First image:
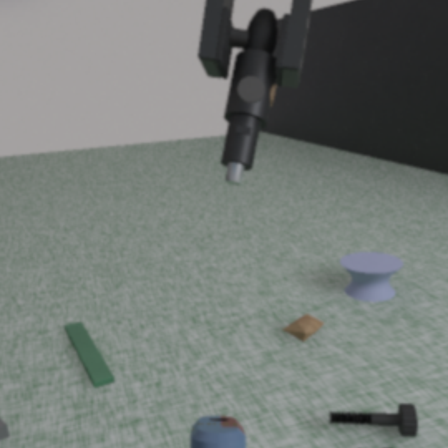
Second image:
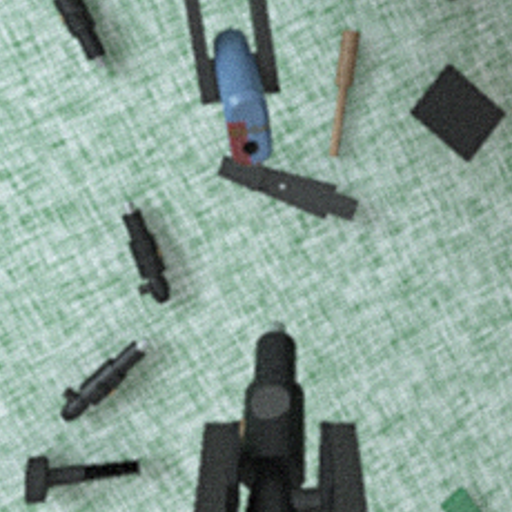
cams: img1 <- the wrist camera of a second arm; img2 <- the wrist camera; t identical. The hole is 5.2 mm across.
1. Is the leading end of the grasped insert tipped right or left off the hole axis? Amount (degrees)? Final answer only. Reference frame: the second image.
10° right
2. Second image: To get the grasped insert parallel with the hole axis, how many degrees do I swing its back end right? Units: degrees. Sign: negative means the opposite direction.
+10
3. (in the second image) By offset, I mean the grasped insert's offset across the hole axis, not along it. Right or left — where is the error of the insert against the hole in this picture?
Left
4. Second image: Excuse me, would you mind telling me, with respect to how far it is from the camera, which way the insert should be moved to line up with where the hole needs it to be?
Nearer the camera
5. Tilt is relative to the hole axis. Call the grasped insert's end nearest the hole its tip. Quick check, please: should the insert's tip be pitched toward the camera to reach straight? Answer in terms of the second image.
Yes
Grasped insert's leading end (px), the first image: (232, 183)
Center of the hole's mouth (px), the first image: (218, 419)
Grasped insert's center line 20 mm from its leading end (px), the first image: (246, 113)
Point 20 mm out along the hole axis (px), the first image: (220, 340)
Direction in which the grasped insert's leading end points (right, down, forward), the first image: [-0.19, 0.98, -0.06]
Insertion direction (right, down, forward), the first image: [-0.02, 1.00, -0.08]
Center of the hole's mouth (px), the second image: (251, 148)
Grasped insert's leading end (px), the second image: (276, 328)
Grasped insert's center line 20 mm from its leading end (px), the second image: (274, 403)
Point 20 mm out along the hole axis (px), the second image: (260, 187)
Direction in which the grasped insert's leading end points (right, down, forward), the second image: [0.01, -0.49, 0.87]
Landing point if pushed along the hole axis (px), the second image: (244, 169)
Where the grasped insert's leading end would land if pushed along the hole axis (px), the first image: (229, 415)
